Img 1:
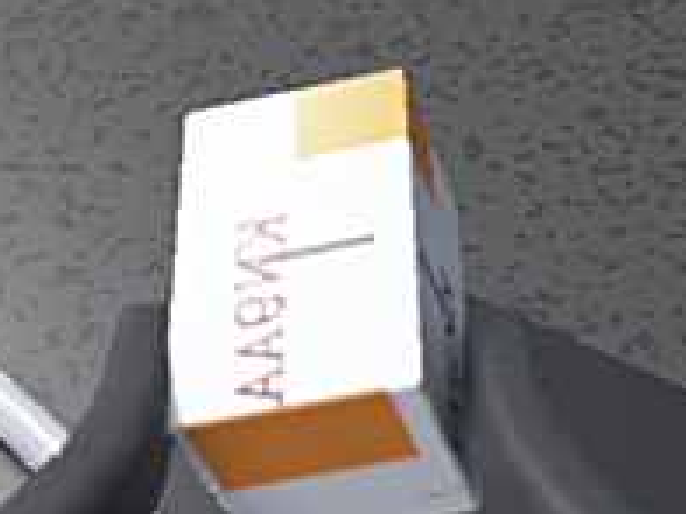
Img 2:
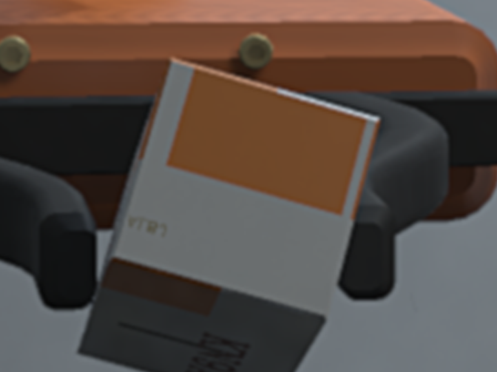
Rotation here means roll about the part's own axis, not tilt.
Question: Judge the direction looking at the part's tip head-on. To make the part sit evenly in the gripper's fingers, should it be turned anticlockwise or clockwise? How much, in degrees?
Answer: Anticlockwise, 17.9°
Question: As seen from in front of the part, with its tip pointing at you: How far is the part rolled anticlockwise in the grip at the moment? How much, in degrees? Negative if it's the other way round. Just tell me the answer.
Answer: -17.9
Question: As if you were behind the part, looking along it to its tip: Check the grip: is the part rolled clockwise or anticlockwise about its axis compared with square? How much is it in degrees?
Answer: Anticlockwise, 17.9°
